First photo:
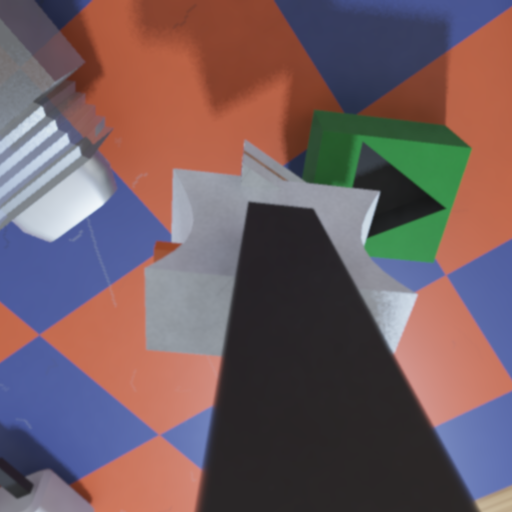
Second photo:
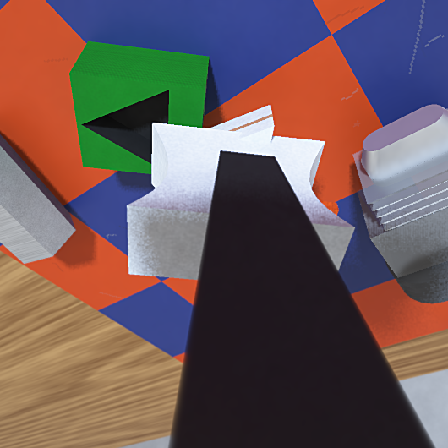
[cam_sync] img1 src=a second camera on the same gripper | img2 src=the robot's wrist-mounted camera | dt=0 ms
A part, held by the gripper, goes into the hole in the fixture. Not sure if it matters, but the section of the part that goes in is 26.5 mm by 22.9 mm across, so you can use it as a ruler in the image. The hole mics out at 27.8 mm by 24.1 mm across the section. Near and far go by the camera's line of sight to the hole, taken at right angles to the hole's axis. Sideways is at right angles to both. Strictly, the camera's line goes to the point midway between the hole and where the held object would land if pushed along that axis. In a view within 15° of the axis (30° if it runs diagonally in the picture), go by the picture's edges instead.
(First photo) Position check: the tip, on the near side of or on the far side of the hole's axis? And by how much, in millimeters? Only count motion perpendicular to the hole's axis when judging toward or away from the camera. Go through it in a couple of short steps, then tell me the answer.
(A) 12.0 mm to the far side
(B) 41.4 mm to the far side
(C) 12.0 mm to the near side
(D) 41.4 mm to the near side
The first photo: tip at (271, 194), hole at (382, 201)
The second photo: tip at (234, 144), hole at (139, 131)
Let g be the gap along the axis, d the offset away from the first photo's camera, and s the offset to the right in the first photo
s ≈ -24.1 mm
In the first photo it looks -14.1 mm out along the axis: 0.45 g + 0.87 d + 0.18 s = -14.1
In the second photo it looks -4.9 mm out along the axis: 0.59 g - 0.6 d + 0.54 s = -4.9
Solving: g = 1.5 mm, d = -12.0 mm
So: C

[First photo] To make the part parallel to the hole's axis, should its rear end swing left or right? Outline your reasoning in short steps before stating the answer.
Tip at (271, 194)
10 mm back along its center line: (272, 216)
If it were straight, that would be at (273, 212)
The difference has a component of 2.8 px left
At about 4.56 px/mm, that's 2.8 / 4.56 = 0.6 mm
Its rear end leans asin(0.6 / 10) = 3° that way, so its tip points right
So: right

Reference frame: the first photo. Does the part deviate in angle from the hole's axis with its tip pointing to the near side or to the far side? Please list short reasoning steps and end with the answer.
Tip at (271, 194)
10 mm back along its center line: (272, 216)
If it were straight, that would be at (273, 212)
The difference has a component of 4.2 px to the far side
At about 4.21 px/mm, that's 4.2 / 4.21 = 1.0 mm
Its rear end leans asin(1.0 / 10) = 6° that way, so its tip points to the near side
So: near side

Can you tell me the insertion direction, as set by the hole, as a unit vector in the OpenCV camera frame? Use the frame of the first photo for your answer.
[-0.02, -0.53, 0.85]

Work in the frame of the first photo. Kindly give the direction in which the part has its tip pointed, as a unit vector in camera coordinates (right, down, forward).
[0.00, -0.62, 0.78]

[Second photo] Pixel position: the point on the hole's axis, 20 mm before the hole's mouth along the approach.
(125, 177)

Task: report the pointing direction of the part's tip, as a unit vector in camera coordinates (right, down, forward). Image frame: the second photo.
[0.00, -0.62, 0.78]

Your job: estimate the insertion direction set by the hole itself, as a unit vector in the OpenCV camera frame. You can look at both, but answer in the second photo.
[0.03, -0.71, 0.71]

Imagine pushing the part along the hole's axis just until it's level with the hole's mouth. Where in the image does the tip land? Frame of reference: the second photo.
(235, 140)

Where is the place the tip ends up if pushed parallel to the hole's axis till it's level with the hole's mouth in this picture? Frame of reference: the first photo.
(271, 191)

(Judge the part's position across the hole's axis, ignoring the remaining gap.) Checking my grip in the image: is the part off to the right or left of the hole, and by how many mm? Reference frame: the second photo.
Right, 26.8 mm
